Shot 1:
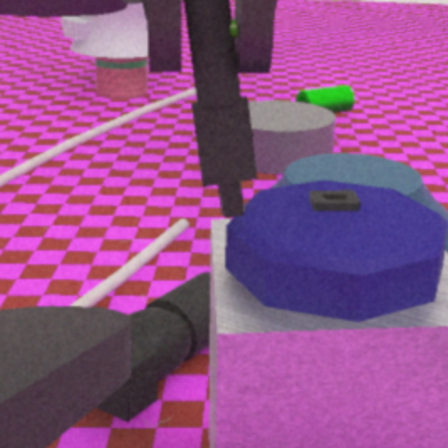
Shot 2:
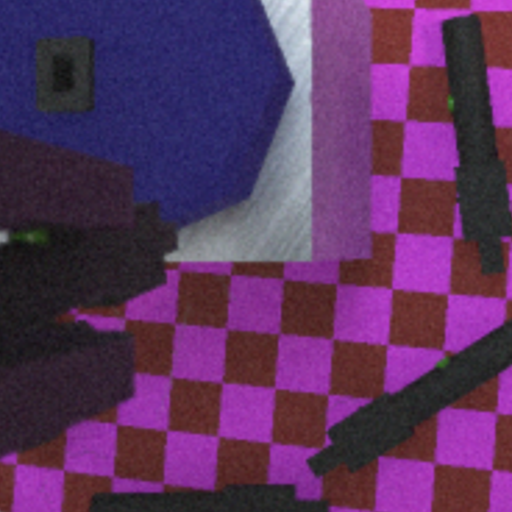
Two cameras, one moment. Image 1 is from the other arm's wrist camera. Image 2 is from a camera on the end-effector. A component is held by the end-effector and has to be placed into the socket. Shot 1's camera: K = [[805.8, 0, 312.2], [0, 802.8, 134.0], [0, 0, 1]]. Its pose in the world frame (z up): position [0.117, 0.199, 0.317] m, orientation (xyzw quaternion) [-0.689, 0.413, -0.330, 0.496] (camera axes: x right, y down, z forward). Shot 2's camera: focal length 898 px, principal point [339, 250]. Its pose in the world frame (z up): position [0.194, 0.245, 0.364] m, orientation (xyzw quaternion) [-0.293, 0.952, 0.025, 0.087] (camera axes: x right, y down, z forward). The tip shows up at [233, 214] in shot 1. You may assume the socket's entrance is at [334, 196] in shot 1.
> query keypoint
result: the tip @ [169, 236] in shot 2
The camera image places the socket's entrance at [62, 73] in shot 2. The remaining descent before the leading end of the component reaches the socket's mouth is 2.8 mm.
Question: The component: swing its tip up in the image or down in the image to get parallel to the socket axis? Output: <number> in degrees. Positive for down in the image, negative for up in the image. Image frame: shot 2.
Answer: 7
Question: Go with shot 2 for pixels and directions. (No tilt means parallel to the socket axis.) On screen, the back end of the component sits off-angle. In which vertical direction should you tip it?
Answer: Up
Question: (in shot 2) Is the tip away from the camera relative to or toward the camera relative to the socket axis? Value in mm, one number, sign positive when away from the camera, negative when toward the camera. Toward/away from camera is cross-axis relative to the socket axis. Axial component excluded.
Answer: -19.6
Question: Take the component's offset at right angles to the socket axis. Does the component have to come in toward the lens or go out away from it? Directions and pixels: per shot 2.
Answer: out
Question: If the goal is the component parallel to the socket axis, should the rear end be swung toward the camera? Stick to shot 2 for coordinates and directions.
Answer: No
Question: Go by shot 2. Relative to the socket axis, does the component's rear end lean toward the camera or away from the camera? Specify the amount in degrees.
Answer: 2° toward
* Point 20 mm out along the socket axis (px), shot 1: [340, 96]
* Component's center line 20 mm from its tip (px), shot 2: [95, 260]
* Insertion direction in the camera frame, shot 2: [0.18, 0.00, 0.98]
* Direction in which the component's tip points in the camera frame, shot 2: [0.17, -0.13, 0.98]
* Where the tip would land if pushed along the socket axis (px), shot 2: [177, 237]
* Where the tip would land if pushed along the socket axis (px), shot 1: [233, 229]
